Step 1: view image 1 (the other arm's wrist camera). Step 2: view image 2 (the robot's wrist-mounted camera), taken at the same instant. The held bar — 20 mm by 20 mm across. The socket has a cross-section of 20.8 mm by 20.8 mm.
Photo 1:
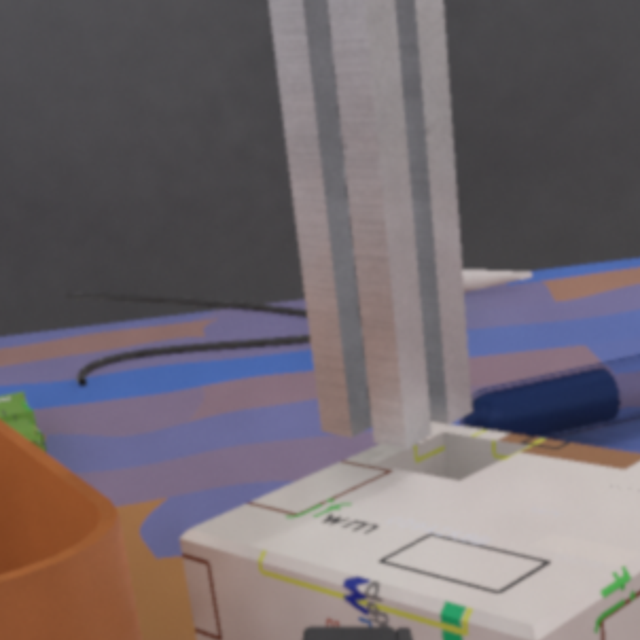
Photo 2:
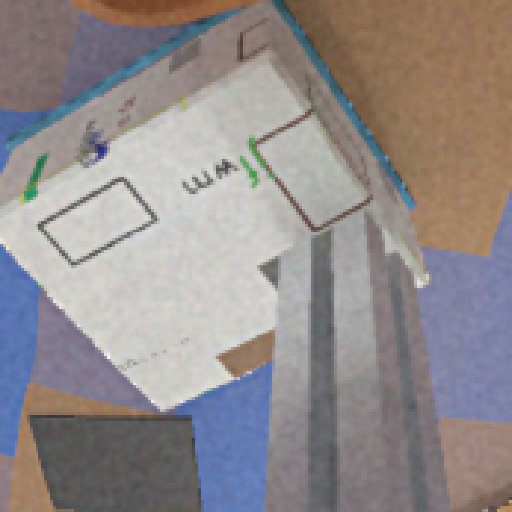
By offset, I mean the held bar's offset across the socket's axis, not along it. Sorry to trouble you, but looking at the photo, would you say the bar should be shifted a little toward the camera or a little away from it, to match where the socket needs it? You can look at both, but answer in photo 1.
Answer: toward

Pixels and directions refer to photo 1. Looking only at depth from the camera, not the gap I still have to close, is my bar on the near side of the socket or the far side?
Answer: It's on the far side.

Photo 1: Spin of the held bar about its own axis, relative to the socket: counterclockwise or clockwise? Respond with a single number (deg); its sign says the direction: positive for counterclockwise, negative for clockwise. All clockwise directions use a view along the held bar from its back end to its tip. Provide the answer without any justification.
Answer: 3

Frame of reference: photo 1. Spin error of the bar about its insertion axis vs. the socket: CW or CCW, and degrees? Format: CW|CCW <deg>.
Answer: CCW 3

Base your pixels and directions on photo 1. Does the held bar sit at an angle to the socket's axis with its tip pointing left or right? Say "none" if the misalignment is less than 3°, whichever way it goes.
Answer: none

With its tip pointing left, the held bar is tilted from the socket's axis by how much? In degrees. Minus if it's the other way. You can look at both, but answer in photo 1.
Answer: 1

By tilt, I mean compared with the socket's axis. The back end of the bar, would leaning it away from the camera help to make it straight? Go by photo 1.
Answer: Yes
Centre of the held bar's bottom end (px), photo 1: (396, 421)
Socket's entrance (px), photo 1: (451, 455)
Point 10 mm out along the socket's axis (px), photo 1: (446, 403)
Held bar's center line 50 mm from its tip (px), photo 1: (370, 149)
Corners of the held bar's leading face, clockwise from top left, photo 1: (321, 431), (388, 396), (472, 411), (406, 449)
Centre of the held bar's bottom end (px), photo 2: (348, 263)
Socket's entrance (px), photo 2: (323, 277)
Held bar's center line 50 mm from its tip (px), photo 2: (356, 438)
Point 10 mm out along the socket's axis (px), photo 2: (327, 305)
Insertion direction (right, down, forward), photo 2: [-0.05, -0.36, 0.93]
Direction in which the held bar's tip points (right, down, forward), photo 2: [0.03, -0.35, 0.94]
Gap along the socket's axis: 7.1 mm
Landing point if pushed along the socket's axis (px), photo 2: (344, 244)
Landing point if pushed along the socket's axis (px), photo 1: (400, 457)

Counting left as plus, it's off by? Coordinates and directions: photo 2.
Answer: -5.6 mm

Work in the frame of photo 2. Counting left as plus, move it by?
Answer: 5.6 mm

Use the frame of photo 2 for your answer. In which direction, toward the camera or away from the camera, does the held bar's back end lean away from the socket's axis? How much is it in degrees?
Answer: Toward, 1°
